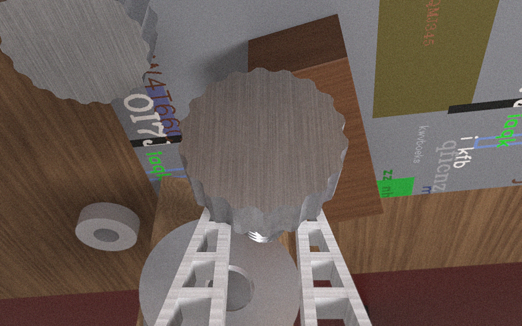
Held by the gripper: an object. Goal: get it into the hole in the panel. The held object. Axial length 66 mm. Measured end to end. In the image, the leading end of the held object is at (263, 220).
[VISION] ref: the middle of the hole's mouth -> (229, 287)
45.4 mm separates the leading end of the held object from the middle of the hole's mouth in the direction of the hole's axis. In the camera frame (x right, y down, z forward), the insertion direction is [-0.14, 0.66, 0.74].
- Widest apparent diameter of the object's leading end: 44 px
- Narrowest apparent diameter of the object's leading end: 41 px
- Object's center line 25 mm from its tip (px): (263, 195)
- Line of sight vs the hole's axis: 27 deg
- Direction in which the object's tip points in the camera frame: [0.00, 0.48, 0.88]
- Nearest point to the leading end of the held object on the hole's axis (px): (239, 234)
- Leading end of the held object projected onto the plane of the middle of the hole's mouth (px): (250, 274)

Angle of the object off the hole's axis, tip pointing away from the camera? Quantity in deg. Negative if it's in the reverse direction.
14

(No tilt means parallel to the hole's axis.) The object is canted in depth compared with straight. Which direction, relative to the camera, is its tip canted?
Away from the camera

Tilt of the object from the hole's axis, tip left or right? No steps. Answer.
Right

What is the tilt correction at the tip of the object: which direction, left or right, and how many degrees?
Left, 6°

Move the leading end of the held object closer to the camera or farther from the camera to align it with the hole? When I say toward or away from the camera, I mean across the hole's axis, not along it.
Closer

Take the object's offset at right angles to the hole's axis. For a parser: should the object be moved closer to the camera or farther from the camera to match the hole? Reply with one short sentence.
It should be moved closer to the camera.
